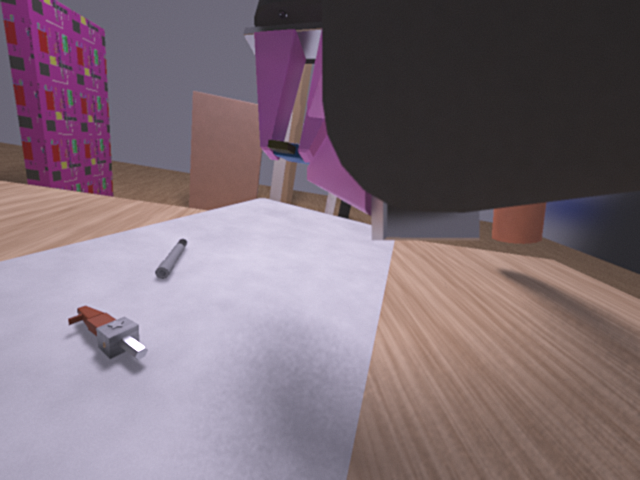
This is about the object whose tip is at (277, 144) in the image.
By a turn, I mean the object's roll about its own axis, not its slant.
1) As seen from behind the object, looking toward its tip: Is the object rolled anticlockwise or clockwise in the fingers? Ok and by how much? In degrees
Anticlockwise, 4 degrees
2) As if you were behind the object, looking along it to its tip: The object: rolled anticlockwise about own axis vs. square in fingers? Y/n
Yes
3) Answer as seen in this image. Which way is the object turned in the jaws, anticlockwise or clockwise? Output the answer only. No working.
Clockwise
